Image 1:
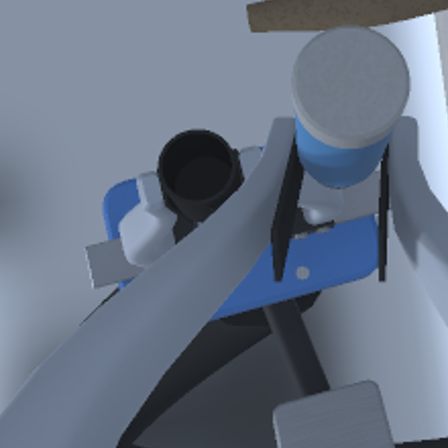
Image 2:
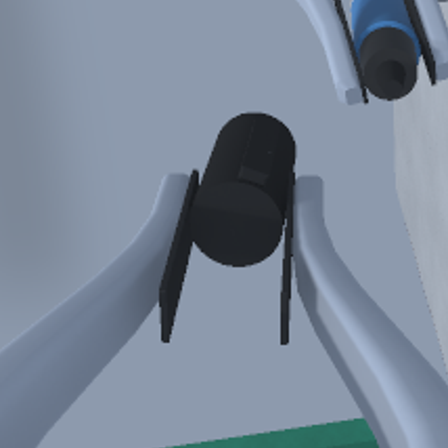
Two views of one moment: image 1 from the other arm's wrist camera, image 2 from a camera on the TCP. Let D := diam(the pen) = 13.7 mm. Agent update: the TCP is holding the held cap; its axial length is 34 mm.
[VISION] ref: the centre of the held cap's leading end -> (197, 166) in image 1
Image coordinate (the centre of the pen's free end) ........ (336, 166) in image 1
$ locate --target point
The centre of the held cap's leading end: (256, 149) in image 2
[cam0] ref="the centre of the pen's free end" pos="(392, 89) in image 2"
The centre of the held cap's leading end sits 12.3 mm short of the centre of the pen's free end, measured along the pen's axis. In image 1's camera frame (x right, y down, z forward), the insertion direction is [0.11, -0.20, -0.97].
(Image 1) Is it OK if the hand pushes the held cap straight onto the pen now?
Not yet. Shift the held cap 30.4 mm right and 1.5 mm toward the bottom of the picture. Then push it straight on.
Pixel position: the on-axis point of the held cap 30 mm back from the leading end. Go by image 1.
(206, 187)
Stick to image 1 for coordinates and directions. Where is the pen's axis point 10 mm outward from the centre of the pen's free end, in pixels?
(335, 173)
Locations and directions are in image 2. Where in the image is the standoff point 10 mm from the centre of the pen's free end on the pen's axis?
(395, 105)
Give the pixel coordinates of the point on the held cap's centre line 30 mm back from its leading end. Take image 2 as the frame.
(238, 214)
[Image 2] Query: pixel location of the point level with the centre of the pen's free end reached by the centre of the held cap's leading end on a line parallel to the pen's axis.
(260, 127)
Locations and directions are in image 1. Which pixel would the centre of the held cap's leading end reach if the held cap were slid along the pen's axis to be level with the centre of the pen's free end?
(190, 156)
